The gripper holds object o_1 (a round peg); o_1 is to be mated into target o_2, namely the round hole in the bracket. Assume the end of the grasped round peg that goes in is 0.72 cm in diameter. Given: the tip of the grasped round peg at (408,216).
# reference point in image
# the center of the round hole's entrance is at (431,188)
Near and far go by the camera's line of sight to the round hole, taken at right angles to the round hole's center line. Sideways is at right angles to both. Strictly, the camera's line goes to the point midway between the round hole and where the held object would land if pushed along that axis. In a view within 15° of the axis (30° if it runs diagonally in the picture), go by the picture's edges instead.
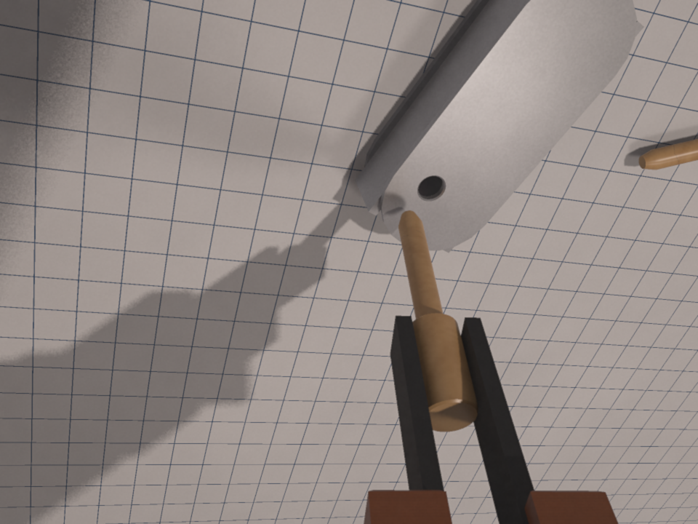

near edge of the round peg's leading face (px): (405,211)
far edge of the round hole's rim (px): (436,198)
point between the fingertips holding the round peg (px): (433,333)
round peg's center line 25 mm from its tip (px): (421,277)
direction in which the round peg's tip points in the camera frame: [-0.08, -0.71, 0.70]
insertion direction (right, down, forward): [-0.21, -0.59, 0.78]
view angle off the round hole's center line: 36.0°
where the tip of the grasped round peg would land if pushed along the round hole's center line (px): (404,207)
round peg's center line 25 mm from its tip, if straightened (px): (434,266)
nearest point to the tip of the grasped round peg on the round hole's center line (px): (436,196)

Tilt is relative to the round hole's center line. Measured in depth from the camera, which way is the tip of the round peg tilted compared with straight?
Toward the camera

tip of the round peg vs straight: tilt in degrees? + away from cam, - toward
-3.9°

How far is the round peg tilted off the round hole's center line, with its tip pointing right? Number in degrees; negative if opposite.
10.3

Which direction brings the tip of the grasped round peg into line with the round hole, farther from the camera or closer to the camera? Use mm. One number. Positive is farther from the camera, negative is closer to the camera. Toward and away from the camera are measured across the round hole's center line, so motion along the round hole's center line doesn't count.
-1
